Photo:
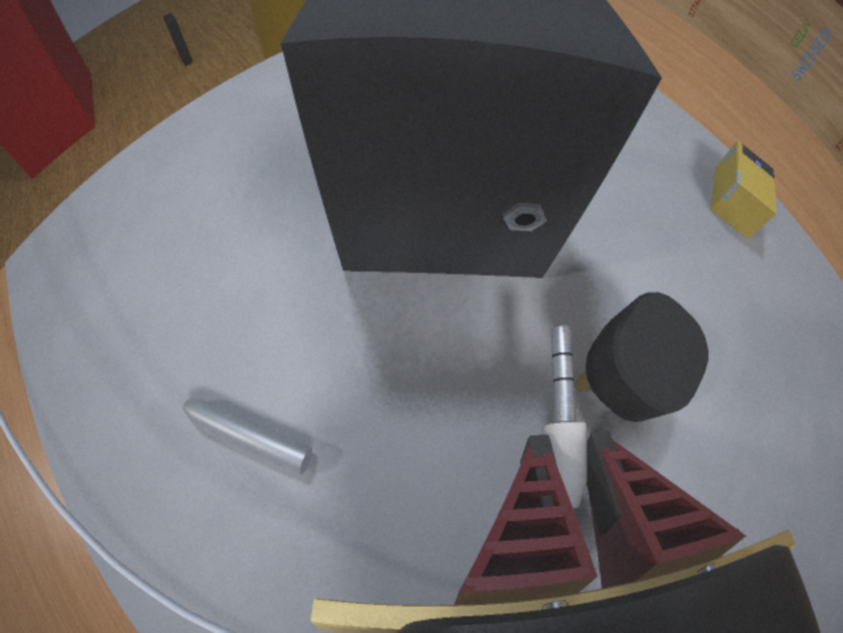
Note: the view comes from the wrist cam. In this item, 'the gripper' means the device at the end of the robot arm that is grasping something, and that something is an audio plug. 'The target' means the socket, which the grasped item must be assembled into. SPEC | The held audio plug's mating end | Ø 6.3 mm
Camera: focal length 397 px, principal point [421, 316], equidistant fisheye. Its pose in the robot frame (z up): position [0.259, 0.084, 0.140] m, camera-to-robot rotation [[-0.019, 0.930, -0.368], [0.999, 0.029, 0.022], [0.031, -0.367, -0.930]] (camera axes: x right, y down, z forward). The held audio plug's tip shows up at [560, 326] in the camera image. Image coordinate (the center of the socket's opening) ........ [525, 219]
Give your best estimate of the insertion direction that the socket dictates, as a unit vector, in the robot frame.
[-1.00, 0.00, 0.00]

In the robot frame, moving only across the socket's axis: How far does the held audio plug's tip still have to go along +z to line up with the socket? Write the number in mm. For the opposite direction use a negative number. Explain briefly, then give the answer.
Move right ≈ -6.6 mm, along [0.00, 0.93, 0.36]
Move farther from the camera ≈ -14.6 mm, along [0.00, 0.36, -0.93]
z: -6.6 × 0.36 + -14.6 × -0.93 = 11.2 mm
=> +11.2

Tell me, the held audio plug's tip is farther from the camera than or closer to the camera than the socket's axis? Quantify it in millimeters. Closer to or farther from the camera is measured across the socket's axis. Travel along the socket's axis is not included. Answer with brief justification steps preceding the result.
Tip at [560, 326], socket at [525, 219]
Gap along the axis ≈ 30.7 mm
Pushed straight in, it lands at [548, 241]
Its miss has a component of 24.5 px farther from the camera
Scale that way ≈ 1.68 px/mm
Offset = 24.5 / 1.68 = 14.6 mm
=> Farther, 14.6 mm

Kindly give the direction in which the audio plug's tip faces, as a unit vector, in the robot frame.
[-1.00, 0.03, -0.01]

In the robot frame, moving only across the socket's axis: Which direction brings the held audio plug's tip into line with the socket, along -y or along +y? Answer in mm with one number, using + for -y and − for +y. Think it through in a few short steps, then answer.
Move right ≈ -6.6 mm, along [0.00, 0.93, 0.36]
Move farther from the camera ≈ -14.6 mm, along [0.00, 0.36, -0.93]
y: -6.6 × 0.93 + -14.6 × 0.36 = -11.4 mm
=> +11.4

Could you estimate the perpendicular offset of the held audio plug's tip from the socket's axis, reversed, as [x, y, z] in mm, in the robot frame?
[0.0, -11.4, 11.2]

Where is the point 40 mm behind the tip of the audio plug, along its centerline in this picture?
[565, 459]

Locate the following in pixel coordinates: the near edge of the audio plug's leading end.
[560, 324]

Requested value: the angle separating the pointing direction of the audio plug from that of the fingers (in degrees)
33 deg

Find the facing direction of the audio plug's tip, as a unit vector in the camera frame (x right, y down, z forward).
[0.05, -0.92, 0.38]

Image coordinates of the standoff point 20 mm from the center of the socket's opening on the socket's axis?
[532, 277]

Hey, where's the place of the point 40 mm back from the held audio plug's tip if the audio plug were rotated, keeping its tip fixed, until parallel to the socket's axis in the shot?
[569, 459]
